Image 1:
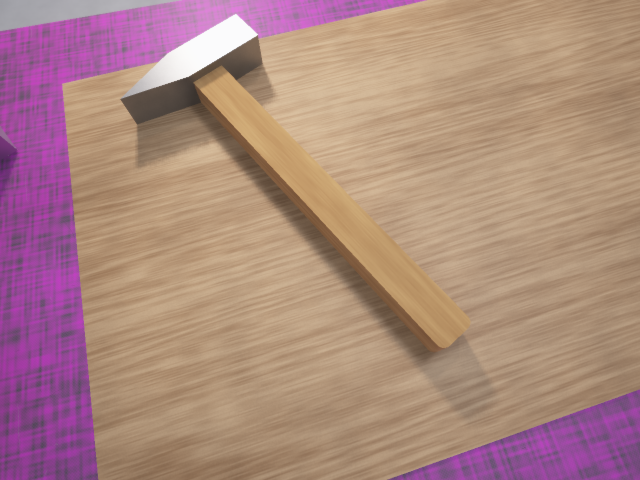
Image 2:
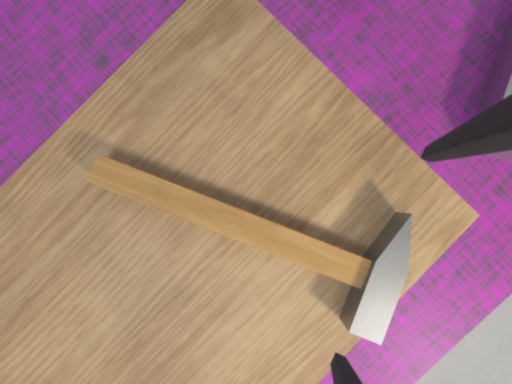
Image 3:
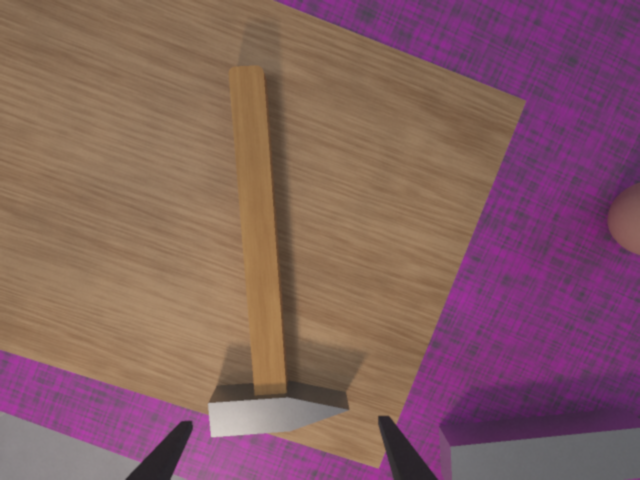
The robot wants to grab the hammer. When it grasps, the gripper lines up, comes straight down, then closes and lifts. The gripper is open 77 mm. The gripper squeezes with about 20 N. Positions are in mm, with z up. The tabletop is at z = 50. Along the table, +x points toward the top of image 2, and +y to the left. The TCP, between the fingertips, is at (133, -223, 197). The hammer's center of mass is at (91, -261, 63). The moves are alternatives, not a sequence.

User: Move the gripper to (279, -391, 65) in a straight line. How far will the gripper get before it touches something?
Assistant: About 243 mm

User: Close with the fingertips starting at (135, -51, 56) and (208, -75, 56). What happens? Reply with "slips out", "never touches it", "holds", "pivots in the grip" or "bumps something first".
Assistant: pivots in the grip

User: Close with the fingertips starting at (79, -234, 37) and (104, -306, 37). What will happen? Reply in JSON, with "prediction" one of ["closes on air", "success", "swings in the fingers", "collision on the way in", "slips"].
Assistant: {"prediction": "collision on the way in"}

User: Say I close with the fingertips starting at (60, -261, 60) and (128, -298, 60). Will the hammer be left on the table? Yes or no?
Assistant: Yes

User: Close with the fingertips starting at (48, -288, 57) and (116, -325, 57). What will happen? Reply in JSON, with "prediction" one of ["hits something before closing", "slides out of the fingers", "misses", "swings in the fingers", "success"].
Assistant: {"prediction": "misses"}

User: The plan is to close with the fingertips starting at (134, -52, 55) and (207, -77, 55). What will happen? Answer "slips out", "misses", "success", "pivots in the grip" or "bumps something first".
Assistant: pivots in the grip

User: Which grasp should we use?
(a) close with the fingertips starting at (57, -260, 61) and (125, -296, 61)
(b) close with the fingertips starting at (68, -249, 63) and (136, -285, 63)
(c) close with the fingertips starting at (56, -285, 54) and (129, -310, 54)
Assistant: (b)

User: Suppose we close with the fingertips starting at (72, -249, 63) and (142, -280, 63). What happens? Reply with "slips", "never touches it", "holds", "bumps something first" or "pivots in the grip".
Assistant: holds

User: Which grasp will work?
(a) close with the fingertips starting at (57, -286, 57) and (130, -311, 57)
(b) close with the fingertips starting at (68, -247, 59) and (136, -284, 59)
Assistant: (b)

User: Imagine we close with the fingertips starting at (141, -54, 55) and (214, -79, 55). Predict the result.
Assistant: It swings in the fingers, since they grip too far from its center of mass.
